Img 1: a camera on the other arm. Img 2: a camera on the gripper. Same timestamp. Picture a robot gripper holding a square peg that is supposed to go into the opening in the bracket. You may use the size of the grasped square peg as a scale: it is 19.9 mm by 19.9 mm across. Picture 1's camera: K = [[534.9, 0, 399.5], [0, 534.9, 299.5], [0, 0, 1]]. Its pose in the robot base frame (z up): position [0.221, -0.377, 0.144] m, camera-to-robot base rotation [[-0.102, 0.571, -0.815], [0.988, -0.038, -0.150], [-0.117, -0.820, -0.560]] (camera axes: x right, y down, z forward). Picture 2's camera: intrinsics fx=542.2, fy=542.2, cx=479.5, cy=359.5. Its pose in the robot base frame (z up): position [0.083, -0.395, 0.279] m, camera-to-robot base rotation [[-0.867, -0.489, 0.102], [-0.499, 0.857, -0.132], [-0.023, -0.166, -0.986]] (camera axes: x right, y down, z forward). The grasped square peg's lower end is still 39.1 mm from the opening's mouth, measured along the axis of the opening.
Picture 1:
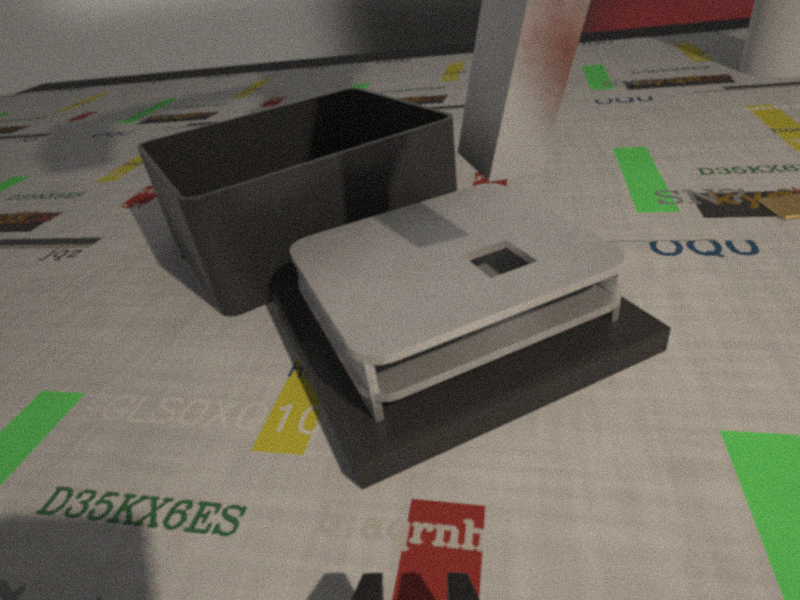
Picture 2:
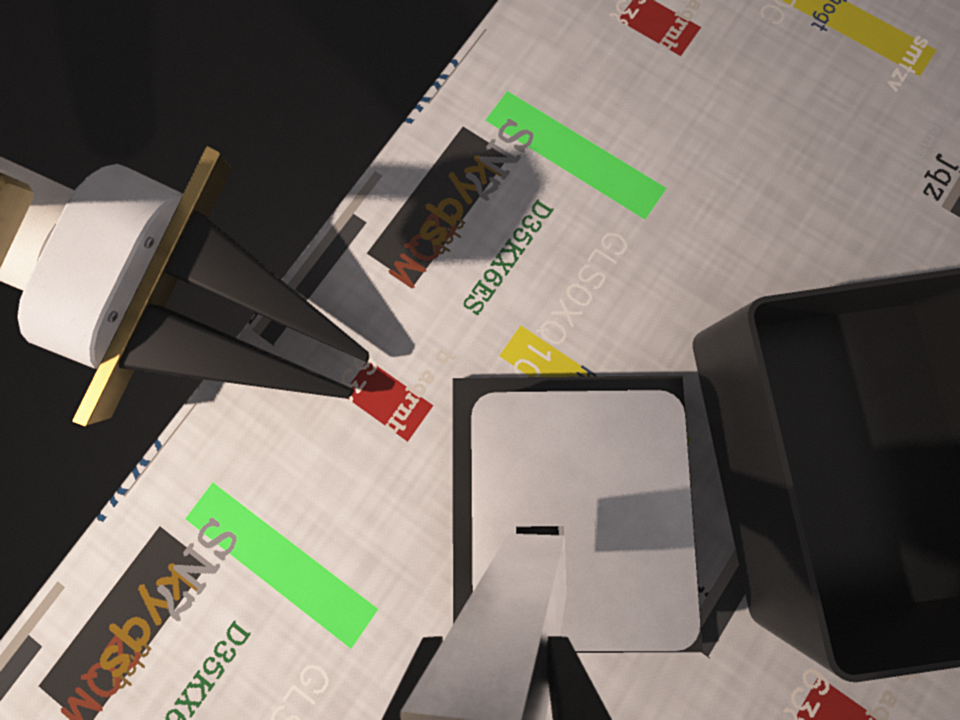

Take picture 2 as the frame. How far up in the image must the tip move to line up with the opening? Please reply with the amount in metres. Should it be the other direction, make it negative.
-0.0027
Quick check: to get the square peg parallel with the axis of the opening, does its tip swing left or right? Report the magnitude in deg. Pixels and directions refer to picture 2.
Left, 11.3°
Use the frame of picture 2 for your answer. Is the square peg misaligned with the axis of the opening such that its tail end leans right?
No
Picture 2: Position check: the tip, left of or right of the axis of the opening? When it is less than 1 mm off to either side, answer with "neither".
Left
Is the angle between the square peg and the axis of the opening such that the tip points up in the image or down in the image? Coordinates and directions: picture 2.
Up
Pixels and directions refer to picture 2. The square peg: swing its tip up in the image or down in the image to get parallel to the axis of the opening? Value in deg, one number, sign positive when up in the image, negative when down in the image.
-7.3
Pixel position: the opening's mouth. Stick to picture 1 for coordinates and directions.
(499, 258)
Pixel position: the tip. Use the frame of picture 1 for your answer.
(498, 162)
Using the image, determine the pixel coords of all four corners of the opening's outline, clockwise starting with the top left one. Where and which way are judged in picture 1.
(462, 255), (506, 239), (538, 261), (490, 278)
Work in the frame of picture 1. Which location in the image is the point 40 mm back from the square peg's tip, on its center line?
(528, 30)
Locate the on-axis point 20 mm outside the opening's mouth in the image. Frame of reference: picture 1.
(498, 209)
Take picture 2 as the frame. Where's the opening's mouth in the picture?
(540, 551)
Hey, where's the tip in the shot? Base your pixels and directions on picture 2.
(536, 563)
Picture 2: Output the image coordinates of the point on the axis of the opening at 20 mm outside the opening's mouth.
(545, 560)
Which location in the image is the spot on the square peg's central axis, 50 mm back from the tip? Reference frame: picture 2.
(514, 626)
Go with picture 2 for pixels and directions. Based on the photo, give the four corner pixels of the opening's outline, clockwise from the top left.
(516, 526), (563, 526), (565, 576), (517, 576)
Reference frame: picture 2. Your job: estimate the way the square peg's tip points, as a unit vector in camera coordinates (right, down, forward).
[0.22, 0.03, 0.98]
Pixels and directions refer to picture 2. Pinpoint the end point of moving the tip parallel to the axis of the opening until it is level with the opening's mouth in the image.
(529, 544)
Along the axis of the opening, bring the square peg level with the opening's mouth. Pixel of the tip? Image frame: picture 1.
(499, 265)
